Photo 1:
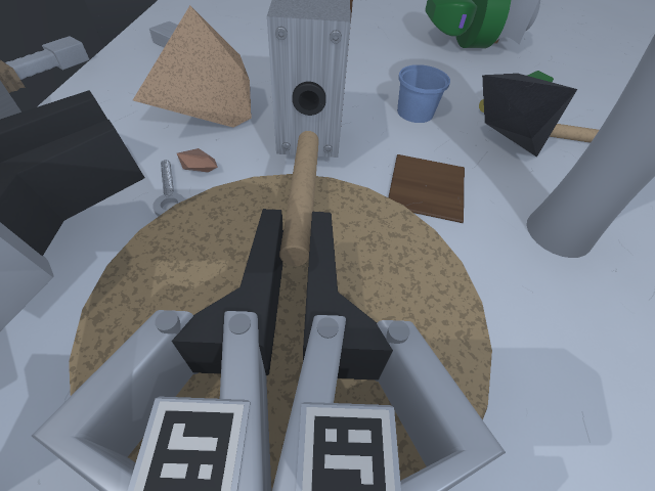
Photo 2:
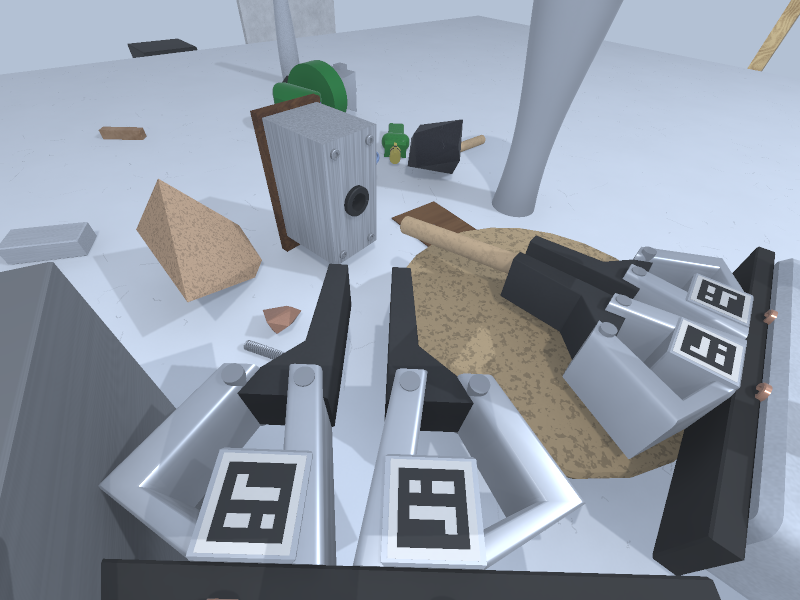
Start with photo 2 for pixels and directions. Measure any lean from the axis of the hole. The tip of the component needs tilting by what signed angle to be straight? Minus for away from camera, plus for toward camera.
+5°
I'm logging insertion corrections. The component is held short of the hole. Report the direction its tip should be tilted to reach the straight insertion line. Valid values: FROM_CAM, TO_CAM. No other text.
TO_CAM
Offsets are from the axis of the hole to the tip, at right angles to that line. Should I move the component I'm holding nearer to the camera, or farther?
I should move it nearer.
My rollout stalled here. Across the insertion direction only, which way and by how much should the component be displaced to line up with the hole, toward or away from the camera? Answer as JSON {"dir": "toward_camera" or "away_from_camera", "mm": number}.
{"dir": "toward_camera", "mm": 1.4}
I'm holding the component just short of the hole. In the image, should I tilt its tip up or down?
Up
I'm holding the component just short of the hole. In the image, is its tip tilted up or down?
Down
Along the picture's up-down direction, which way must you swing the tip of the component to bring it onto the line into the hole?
Upward
